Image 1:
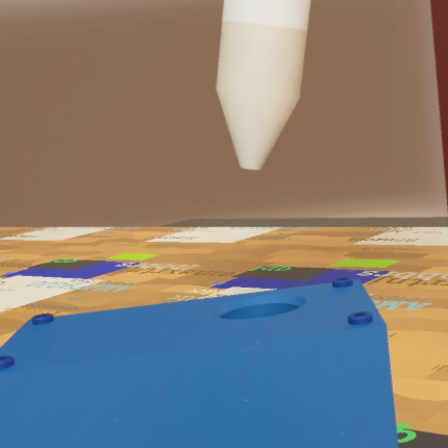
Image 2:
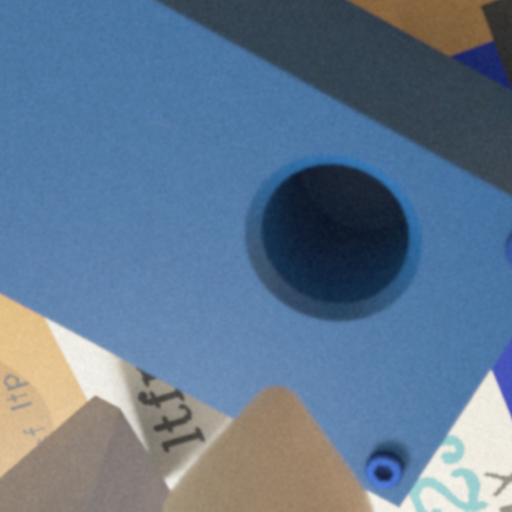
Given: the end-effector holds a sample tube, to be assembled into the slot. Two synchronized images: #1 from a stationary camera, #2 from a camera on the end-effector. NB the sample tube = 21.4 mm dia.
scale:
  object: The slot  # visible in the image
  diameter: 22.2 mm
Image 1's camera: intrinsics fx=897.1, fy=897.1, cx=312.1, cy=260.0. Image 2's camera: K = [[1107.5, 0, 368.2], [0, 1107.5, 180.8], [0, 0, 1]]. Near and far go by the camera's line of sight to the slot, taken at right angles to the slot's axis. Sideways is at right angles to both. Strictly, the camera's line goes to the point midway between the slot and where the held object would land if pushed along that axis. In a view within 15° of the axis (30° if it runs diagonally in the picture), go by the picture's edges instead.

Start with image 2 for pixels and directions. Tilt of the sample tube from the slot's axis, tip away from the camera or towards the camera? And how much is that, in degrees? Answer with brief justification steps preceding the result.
Tip at (276,404)
10 mm back along its center line: (272,464)
If it were straight, that would be at (256,452)
The difference has a component of 5.2 px away from the camera
At about 7.86 px/mm, that's 5.2 / 7.86 = 0.7 mm
Its rear end leans asin(0.7 / 10) = 4° that way, so its tip points towards the camera
Answer: 4° towards
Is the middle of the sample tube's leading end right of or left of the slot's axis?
right
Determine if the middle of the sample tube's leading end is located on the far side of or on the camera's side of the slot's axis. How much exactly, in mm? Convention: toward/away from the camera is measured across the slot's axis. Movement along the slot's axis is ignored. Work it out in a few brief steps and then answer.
Image 2: tip at (276,404), slot at (332,240)
Image 1: tip at (250,167), slot at (258,306)
Let g be the gap along the axis, d the offset away from image 2's camera, and s the offset to the right in image 2
s ≈ 2.0 mm
In image 2 it looks 19.8 mm out along the axis: 0.41 g + 0.91 d - 0.01 s = 19.8
In image 1 it looks 35.9 mm out along the axis: 0.97 g - 0.23 d + 0.02 s = 35.9
Solving: g = 38.1 mm, d = 4.6 mm
Answer: 4.6 mm to the far side
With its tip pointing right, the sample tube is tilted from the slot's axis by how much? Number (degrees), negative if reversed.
-12
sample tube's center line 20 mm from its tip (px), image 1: (258,90)
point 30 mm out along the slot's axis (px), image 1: (245,197)
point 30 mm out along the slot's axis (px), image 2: (289,333)
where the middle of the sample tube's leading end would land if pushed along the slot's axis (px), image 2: (333,271)
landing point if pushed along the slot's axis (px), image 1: (267,308)
